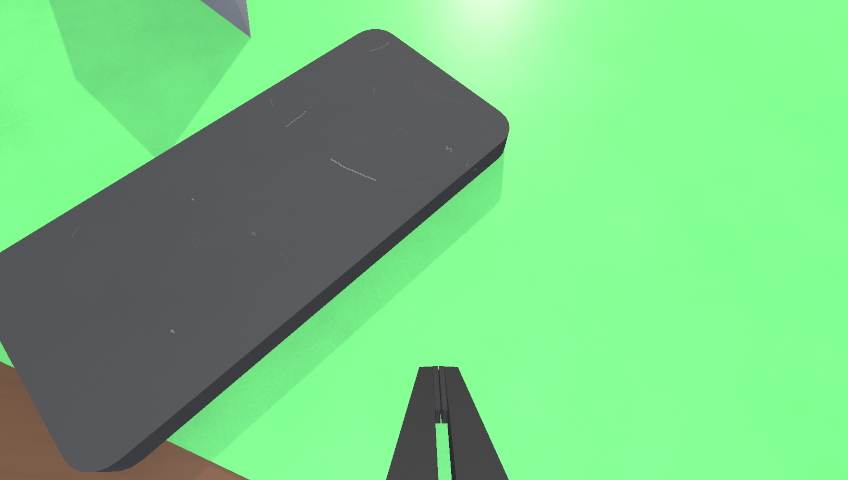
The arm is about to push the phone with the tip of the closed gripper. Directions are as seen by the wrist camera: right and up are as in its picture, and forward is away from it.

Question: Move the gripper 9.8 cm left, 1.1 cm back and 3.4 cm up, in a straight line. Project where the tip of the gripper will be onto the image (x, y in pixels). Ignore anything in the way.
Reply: (37, 245)

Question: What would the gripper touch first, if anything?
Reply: Nothing

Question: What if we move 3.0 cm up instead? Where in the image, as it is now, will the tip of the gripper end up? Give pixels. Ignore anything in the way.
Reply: (438, 260)

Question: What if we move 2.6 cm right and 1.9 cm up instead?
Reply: (533, 302)
